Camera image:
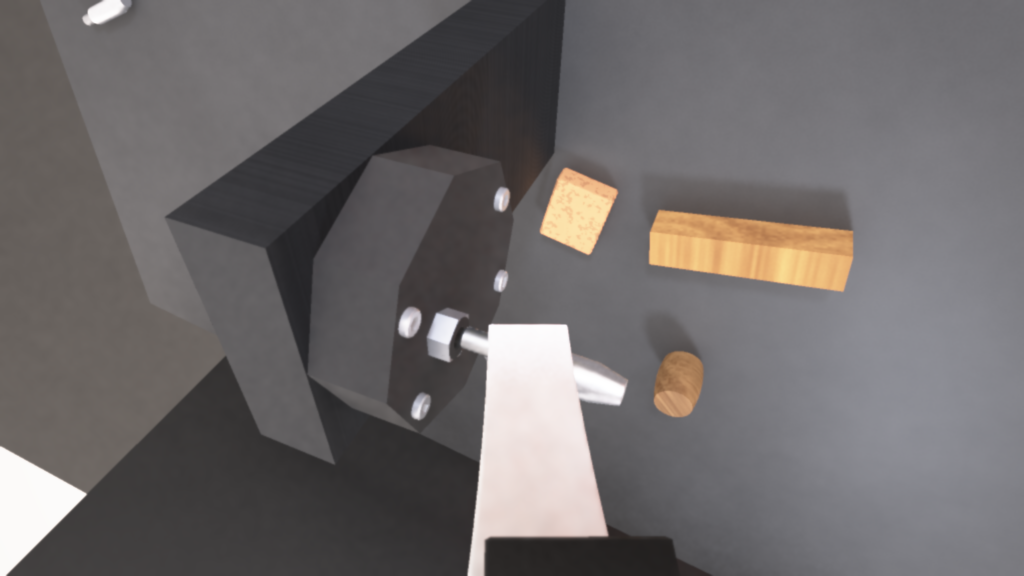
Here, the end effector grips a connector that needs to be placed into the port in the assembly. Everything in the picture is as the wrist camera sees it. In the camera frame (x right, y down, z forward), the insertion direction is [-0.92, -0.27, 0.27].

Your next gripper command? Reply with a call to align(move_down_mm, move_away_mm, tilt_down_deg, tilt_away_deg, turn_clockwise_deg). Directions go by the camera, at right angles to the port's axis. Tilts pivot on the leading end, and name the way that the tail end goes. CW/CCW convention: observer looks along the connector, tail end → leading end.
align(0.7, 1.2, -1, 1, 0)
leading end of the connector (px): x=463, y=336
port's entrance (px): x=459, y=337
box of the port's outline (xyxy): [453, 326, 464, 349]
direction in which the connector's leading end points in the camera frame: [-0.91, -0.29, 0.29]
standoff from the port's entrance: 1.3 mm
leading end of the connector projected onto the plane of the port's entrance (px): x=458, y=334
